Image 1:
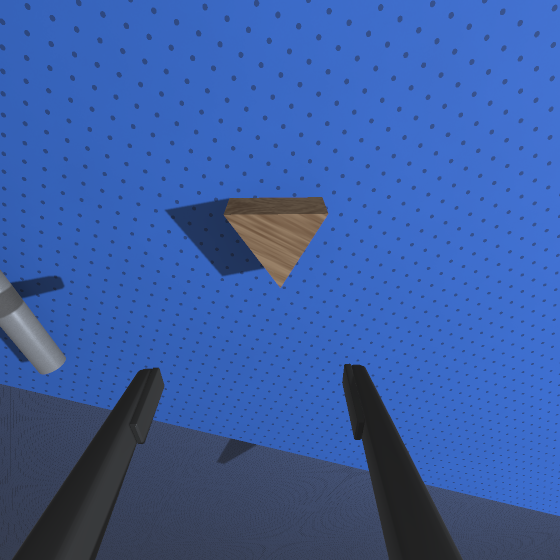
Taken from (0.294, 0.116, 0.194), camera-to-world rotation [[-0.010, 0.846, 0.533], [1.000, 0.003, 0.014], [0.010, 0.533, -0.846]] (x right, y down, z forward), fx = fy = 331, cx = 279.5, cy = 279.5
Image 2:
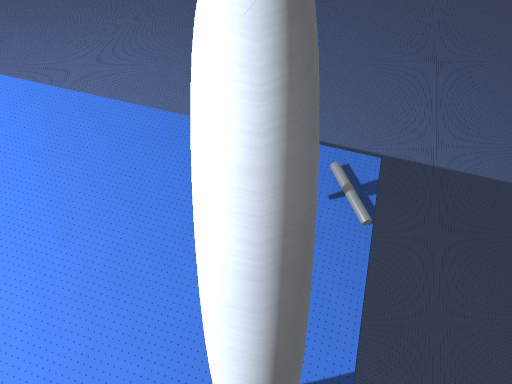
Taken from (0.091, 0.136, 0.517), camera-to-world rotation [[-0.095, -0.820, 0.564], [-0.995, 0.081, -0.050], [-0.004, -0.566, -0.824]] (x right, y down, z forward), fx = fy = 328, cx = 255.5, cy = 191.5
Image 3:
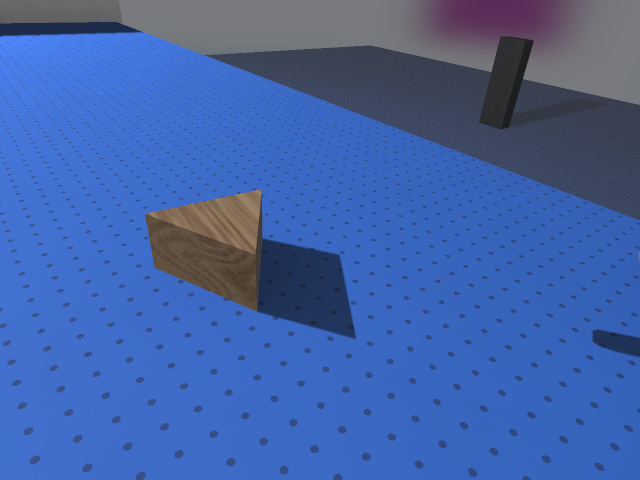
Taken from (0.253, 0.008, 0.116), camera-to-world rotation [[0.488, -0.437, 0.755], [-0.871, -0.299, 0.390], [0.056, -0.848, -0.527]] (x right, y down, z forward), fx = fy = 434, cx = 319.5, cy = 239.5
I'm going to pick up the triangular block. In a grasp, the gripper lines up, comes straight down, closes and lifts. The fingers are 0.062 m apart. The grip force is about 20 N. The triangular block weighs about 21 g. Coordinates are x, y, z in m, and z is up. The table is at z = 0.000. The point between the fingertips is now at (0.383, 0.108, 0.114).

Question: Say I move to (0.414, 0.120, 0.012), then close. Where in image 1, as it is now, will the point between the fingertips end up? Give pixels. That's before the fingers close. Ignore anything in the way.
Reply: (282, 286)

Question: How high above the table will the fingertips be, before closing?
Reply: 0.012 m

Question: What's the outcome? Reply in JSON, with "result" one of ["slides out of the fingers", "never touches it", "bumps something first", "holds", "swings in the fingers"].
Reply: {"result": "never touches it"}
